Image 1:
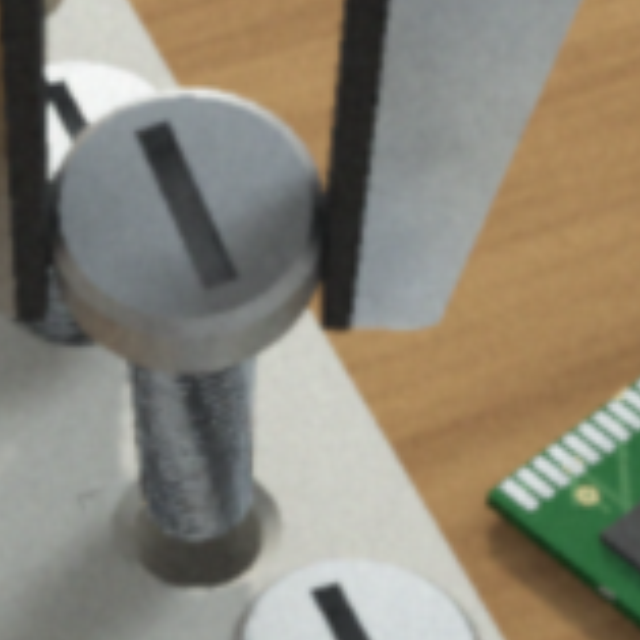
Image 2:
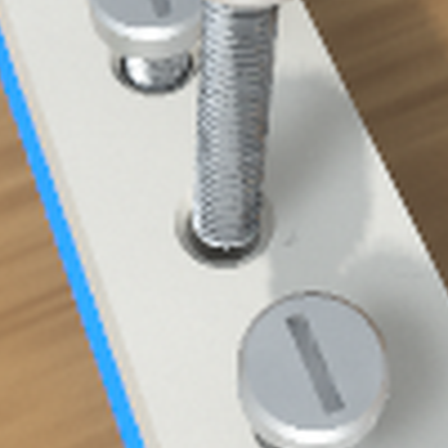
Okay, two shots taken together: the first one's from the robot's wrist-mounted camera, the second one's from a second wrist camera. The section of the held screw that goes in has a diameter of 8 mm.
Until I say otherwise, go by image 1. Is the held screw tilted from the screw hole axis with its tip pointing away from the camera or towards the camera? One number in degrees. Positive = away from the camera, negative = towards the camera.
+19

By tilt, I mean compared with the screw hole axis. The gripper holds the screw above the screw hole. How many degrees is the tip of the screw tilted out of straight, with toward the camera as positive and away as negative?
-19°

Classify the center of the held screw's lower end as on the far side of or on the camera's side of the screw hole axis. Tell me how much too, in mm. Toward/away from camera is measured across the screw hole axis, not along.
Far side, 1 mm

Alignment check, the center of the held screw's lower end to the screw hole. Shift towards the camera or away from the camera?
Towards
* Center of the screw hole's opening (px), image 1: (197, 525)
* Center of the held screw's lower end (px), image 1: (196, 489)
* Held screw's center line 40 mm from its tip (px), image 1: (186, 227)
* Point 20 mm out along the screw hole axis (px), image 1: (205, 327)
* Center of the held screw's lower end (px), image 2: (225, 223)
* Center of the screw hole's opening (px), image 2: (224, 221)
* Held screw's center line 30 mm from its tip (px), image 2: (240, 19)
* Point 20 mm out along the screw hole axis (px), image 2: (226, 139)
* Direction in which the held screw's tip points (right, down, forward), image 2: [-0.07, 0.81, 0.58]
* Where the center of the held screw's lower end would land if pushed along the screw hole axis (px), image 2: (225, 232)
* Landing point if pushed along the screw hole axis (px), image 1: (195, 509)

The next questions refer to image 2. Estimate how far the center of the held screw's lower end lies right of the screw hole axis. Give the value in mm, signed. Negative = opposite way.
0
